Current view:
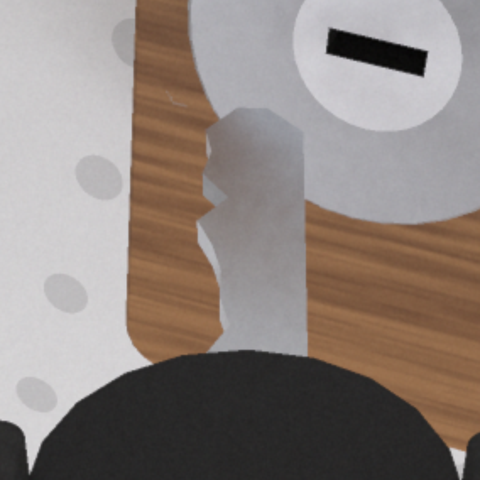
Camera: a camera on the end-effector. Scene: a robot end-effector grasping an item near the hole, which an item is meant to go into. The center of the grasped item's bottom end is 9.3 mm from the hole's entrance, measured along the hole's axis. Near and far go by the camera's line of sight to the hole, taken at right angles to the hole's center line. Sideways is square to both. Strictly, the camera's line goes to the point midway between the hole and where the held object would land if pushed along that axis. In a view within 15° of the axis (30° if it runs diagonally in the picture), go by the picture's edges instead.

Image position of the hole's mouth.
x=376, y=52

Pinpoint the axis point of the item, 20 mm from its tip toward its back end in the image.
x=249, y=286

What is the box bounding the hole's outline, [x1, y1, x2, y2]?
[325, 27, 428, 77]

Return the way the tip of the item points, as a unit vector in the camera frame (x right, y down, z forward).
[0.00, -0.74, 0.67]

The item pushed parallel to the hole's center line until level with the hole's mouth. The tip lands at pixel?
x=288, y=61

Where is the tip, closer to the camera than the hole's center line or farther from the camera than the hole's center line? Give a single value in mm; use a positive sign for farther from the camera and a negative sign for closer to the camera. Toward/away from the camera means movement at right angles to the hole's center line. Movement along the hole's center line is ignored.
4.9

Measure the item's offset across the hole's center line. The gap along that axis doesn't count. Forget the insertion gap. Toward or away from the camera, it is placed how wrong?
Too far away from the camera

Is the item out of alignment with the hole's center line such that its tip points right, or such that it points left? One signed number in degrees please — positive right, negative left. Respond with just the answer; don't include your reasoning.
-16.9

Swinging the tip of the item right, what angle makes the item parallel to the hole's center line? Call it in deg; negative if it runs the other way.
16.9

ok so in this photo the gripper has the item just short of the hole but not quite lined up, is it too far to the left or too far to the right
too far to the left

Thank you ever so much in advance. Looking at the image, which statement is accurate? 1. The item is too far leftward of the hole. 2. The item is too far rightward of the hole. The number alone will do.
1

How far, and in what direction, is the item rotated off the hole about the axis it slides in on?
3.5 degrees counterclockwise
